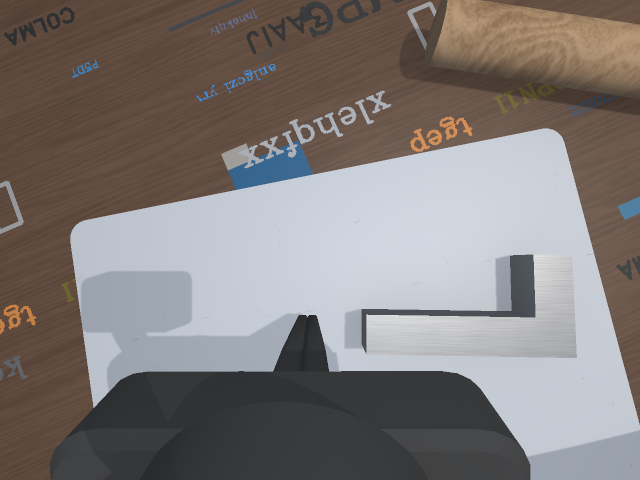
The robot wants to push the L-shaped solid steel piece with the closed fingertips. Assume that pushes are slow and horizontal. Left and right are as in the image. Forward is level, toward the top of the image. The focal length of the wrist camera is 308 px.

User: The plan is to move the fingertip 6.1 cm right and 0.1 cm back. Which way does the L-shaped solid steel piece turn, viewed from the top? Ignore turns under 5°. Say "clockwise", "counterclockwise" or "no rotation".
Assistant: no rotation

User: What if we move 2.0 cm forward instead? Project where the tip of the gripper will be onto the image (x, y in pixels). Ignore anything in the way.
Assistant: [307, 280]
